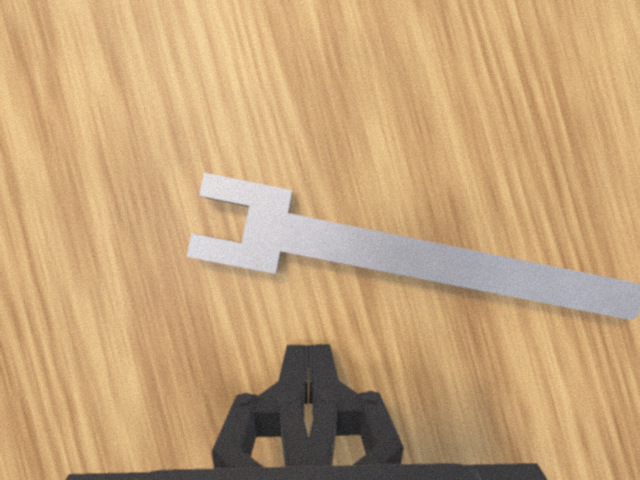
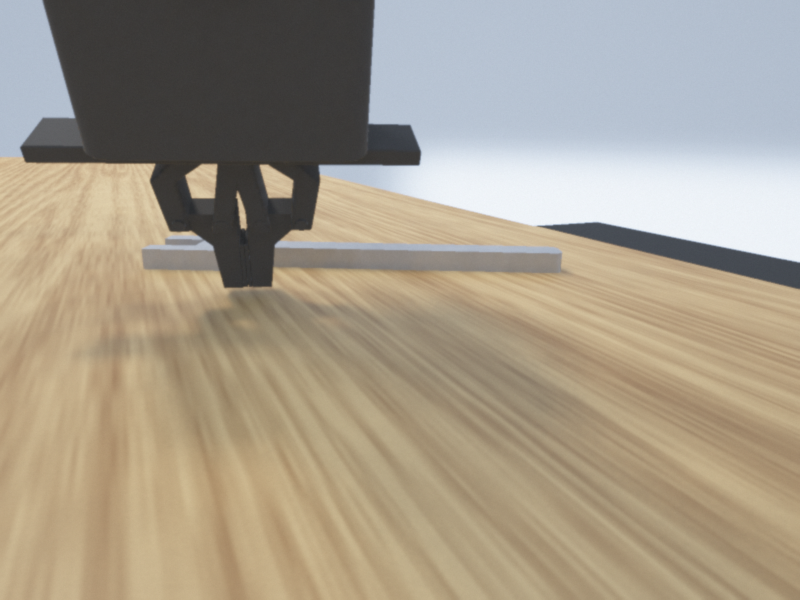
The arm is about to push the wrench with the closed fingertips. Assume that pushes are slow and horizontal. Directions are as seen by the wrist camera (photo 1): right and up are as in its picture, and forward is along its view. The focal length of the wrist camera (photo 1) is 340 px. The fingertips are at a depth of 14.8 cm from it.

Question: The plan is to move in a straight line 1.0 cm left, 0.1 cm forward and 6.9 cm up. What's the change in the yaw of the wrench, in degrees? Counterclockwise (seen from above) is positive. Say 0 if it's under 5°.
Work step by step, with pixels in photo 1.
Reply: The push goes from (308, 355) to (285, 197).
In photo 1, it goes mostly up.
The center of mass is at (398, 255).
The push's line passes left of the center of mass.
Pushing up, left of the center of mass, turns it clockwise.
Answer: -17

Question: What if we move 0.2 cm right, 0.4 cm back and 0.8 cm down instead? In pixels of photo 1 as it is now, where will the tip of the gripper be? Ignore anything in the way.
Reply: (313, 377)

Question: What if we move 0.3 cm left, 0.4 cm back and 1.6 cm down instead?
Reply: (300, 396)

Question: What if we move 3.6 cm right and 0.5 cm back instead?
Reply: (392, 358)
